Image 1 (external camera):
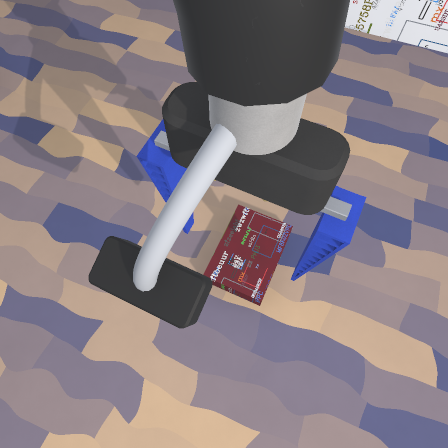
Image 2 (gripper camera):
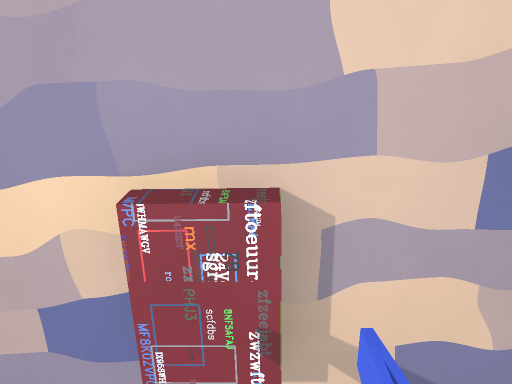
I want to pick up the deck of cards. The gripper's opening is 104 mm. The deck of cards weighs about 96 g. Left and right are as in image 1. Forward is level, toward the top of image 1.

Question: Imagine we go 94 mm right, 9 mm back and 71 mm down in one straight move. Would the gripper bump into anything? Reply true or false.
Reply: true
